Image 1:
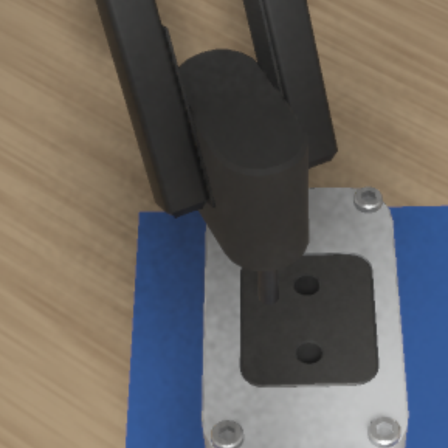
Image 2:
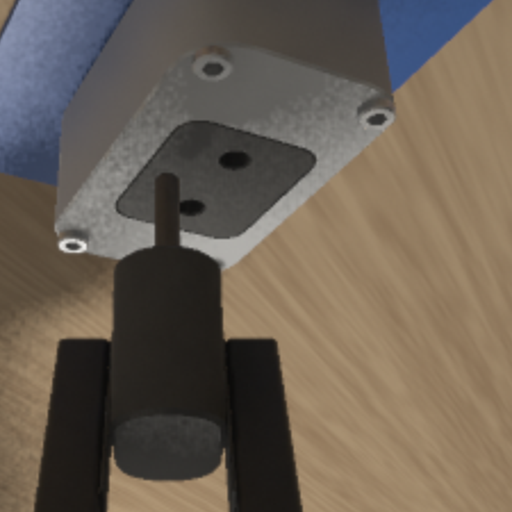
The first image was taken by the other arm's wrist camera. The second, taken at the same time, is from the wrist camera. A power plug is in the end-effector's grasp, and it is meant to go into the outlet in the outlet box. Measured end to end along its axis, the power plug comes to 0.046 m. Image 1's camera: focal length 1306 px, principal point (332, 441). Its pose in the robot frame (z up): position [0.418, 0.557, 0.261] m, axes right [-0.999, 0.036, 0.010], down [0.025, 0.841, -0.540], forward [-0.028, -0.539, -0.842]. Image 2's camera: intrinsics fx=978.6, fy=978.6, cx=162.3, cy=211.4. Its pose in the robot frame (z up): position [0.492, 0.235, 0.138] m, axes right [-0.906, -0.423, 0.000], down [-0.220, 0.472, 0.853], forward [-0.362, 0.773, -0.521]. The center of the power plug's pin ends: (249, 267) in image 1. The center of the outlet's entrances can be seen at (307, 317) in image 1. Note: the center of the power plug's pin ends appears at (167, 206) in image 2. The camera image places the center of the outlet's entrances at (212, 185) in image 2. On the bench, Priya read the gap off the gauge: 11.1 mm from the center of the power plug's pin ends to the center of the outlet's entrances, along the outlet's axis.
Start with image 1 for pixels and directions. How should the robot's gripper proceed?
Roll the power plug 25.3° clockwise, as seen from its back end. Shift the power plug 12.3 mm right and 5.5 mm closer to the camera. Then push it straight in.
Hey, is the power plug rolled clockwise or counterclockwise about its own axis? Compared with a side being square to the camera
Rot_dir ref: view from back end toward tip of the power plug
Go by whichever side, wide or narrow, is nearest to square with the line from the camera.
counterclockwise
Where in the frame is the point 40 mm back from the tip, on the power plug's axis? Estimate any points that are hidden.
(240, 130)
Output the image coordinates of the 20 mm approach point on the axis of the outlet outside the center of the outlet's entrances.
(307, 258)
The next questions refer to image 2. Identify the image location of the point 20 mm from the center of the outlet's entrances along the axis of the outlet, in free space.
(214, 274)
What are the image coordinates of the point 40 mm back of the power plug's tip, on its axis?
(167, 415)
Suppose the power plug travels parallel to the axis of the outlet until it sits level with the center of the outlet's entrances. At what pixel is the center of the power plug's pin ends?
(167, 156)
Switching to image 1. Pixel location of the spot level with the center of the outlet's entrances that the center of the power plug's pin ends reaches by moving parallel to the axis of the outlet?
(251, 300)
